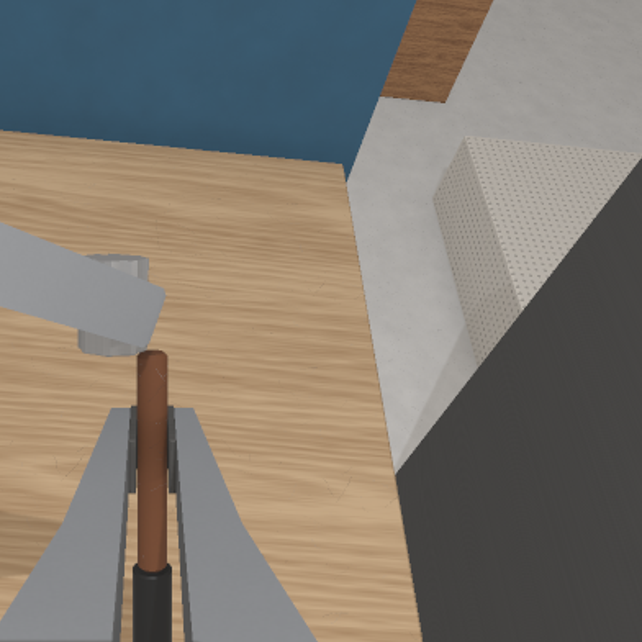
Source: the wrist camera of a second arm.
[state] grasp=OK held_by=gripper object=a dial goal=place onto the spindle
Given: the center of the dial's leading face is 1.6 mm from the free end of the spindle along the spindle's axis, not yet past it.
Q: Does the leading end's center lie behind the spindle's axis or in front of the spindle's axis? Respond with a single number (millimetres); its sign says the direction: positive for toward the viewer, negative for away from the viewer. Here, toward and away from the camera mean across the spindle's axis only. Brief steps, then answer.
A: Leading end at (112, 349), spindle at (152, 352)
Gap along the axis ≈ 1.6 mm
Pushed straight on, it lands at (112, 355)
Its miss has a component of 3.1 px toward the viewer
Scale that way ≈ 1.03 px/mm
Offset = 3.1 / 1.03 = 3.0 mm
=> 3.0

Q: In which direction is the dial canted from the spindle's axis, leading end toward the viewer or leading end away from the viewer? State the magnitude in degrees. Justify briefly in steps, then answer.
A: If it were straight, the dial would be seen about 77° from end-on
It's seen about 77° from end-on
Its rear end leans 77 - 77 = 0°
=> 0 degrees

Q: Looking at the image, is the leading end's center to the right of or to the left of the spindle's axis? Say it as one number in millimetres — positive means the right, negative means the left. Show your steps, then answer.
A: Leading end at (112, 349), spindle at (152, 352)
Gap along the axis ≈ 1.6 mm
Pushed straight on, it lands at (112, 355)
Its miss has a component of 40.0 px to the left
Scale that way ≈ 4.32 px/mm
Offset = 40.0 / 4.32 = 9.3 mm
=> -9.3

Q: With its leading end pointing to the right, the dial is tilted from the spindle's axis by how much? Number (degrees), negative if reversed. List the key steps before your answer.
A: Leading end at (112, 349)
20 mm back along its center line: (113, 261)
If it were straight, that would be at (110, 261)
The difference has a component of 2.1 px to the right
At about 4.51 px/mm, that's 2.1 / 4.51 = 0.5 mm
Its rear end leans asin(0.5 / 20) = 1° that way, so its leading end points to the left
=> -1
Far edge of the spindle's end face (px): (151, 349)
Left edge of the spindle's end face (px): (140, 352)
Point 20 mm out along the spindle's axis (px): (152, 266)
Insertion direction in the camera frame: [0.00, 0.97, 0.26]
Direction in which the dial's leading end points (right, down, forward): [-0.02, 0.97, 0.24]
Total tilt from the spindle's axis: 1 degree
